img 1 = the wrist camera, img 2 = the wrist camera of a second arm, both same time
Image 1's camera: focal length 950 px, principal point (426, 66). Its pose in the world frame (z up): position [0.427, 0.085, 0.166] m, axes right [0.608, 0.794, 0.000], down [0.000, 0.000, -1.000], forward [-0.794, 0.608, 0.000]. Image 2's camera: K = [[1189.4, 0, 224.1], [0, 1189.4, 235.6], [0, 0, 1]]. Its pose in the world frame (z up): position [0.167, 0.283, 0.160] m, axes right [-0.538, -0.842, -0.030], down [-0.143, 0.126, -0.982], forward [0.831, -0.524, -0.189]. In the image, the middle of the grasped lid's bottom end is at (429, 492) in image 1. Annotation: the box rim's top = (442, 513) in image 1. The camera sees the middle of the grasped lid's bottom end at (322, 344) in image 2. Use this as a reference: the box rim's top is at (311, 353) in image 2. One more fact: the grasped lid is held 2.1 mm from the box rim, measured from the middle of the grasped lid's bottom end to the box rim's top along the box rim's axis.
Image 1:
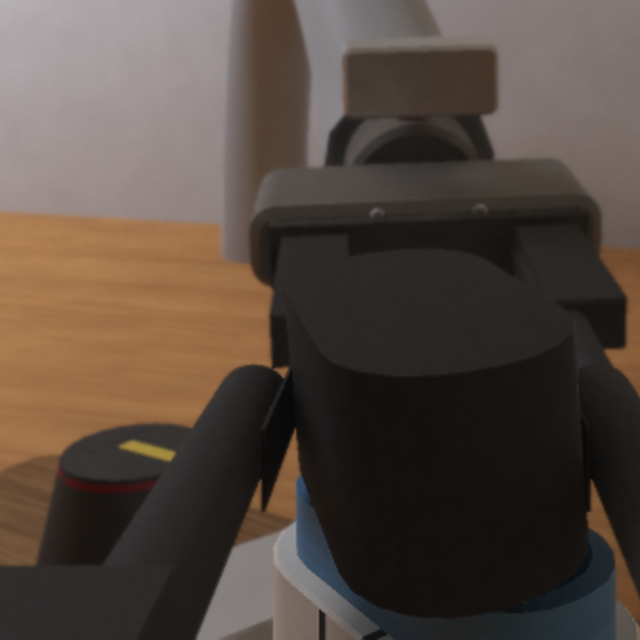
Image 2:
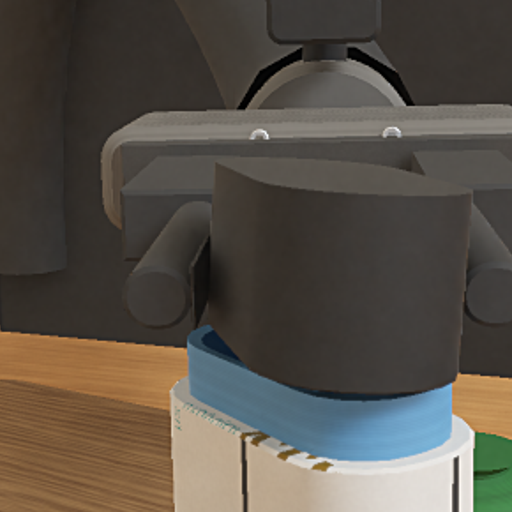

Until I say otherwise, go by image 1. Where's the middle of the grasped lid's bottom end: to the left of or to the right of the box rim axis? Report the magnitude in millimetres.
left, 1.9 mm
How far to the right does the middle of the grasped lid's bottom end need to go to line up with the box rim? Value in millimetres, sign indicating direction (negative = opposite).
+1.9
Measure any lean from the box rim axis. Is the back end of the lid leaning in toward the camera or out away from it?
toward
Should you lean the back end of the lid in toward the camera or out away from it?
away
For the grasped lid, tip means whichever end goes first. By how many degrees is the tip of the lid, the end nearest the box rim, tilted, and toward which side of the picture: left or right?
4° to the right
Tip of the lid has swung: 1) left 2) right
2
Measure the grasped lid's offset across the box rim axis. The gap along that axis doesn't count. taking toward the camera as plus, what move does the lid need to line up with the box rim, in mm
+2.1 mm
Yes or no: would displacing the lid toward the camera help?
Yes
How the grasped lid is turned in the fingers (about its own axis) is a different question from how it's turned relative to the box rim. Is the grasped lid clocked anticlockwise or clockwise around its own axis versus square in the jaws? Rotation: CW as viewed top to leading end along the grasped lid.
anticlockwise
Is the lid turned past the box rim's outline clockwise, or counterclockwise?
clockwise
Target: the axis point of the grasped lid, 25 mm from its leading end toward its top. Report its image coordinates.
(415, 321)
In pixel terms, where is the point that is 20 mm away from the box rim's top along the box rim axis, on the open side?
(442, 372)
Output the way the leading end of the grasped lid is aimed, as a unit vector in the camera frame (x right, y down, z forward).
[0.08, 1.00, 0.05]
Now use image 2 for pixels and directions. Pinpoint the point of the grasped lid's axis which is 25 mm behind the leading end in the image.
(332, 194)
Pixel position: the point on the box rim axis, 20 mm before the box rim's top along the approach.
(309, 235)
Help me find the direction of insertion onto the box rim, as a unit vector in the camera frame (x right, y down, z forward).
[0.03, 0.98, 0.19]
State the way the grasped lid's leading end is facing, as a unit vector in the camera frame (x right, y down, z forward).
[-0.05, 0.99, 0.14]
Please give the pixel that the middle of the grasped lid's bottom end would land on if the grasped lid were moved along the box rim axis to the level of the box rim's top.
(322, 356)
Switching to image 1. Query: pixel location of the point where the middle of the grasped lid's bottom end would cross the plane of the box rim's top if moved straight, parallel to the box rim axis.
(429, 506)
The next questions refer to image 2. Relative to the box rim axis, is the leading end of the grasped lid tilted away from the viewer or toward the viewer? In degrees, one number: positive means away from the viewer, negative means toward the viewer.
-3
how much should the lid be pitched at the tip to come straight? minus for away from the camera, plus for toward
-3°
